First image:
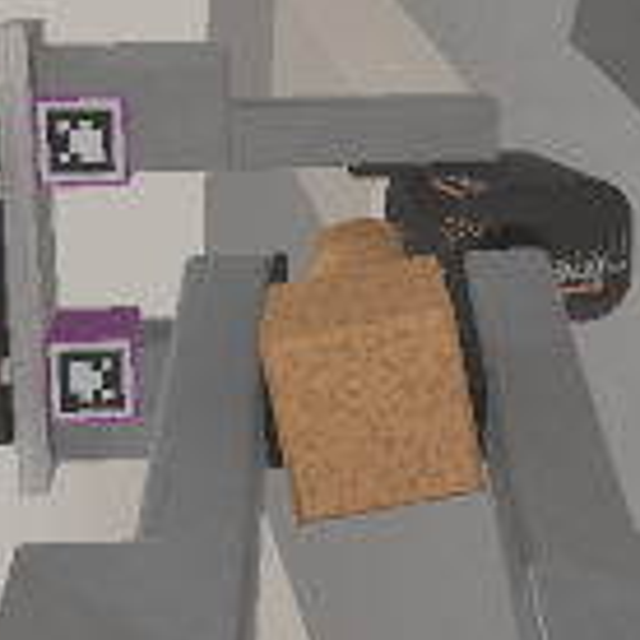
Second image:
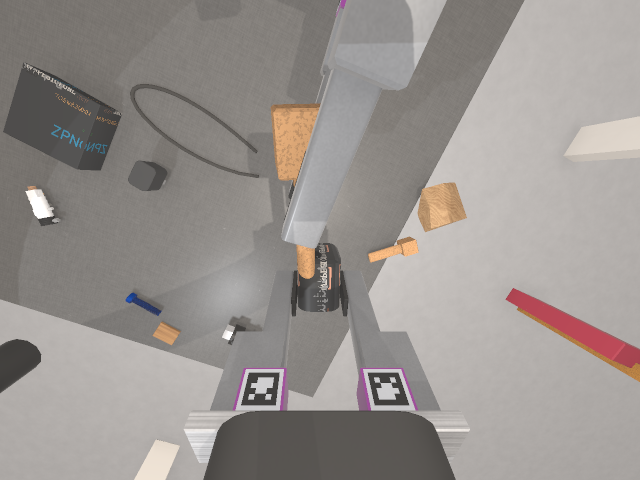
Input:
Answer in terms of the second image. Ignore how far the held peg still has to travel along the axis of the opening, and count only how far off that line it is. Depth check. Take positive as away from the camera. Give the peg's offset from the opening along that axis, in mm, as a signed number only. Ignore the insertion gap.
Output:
-30.9
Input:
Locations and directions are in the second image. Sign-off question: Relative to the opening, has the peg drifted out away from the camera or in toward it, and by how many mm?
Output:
In toward the camera, 30.9 mm
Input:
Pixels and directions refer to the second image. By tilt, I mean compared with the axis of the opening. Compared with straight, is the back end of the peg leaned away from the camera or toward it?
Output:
Toward the camera
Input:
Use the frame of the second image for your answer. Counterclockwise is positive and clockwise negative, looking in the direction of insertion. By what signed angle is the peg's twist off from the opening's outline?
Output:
+9.9°
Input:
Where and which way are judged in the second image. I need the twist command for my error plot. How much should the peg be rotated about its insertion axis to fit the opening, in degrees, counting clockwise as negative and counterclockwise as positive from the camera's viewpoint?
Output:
-9.9°
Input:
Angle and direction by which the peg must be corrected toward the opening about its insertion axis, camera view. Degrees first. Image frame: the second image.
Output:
9.9° clockwise
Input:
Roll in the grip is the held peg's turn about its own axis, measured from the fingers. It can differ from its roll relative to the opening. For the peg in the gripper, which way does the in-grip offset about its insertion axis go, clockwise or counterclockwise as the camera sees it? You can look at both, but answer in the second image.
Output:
counterclockwise
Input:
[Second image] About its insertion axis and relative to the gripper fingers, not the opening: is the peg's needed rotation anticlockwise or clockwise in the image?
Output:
clockwise
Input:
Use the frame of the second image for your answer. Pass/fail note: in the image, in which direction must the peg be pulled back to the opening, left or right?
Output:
Right
